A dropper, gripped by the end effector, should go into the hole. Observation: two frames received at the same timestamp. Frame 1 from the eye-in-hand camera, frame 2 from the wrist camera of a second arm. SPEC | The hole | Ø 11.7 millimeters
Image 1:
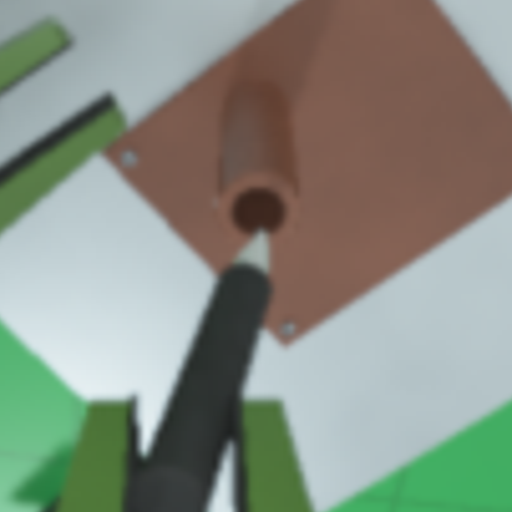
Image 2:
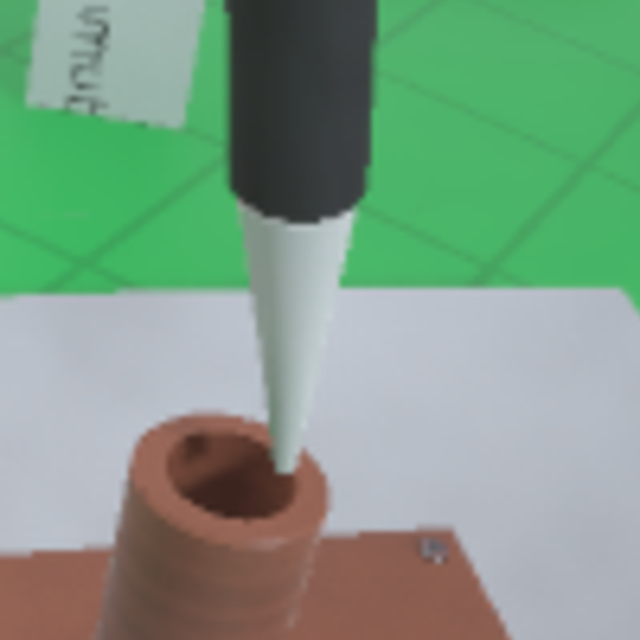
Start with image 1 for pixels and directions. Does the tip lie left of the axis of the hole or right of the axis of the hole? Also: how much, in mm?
Right, 1 mm

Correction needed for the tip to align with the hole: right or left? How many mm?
Left, 1 mm

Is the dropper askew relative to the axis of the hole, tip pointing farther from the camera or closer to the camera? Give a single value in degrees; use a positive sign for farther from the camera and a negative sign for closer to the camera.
8

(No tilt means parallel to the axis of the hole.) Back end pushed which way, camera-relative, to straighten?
Away from the camera.

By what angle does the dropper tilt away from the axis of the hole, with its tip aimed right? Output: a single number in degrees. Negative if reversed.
7

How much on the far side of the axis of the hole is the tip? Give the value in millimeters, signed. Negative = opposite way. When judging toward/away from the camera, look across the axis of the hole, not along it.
4

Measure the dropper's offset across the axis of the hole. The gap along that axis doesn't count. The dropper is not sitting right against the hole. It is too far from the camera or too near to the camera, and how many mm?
Too far from the camera, by 4 mm.
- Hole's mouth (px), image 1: [258, 212]
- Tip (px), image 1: [262, 235]
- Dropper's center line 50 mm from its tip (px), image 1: [227, 335]
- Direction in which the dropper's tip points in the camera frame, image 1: [0.18, -0.43, 0.89]
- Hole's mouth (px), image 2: [231, 474]
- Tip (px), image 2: [285, 466]
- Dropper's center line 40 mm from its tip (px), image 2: [300, 59]
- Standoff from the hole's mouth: 2 mm
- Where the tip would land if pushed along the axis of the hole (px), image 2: [279, 487]
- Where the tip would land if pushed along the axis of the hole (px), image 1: [262, 230]

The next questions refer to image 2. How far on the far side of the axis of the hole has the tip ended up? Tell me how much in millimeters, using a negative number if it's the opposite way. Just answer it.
0

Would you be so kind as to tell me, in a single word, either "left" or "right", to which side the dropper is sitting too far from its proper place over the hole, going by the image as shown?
right

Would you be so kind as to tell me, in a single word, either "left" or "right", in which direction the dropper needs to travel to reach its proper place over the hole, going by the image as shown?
left

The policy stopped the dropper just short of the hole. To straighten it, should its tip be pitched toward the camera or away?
Its tip should be pitched toward the camera.

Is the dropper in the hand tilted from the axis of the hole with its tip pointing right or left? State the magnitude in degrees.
Right, 9°

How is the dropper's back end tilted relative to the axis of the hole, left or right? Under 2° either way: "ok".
Left
